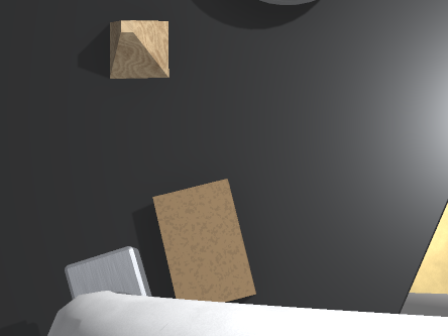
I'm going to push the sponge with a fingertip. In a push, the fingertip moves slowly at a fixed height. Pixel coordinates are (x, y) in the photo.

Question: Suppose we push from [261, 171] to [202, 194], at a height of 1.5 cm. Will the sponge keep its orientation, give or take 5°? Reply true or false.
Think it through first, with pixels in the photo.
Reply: In the photo, it goes mostly left.
The center of mass is at [205, 246].
The push's line passes above the center of mass.
Pushing left, above the center of mass, turns it counterclockwise.
Answer: false
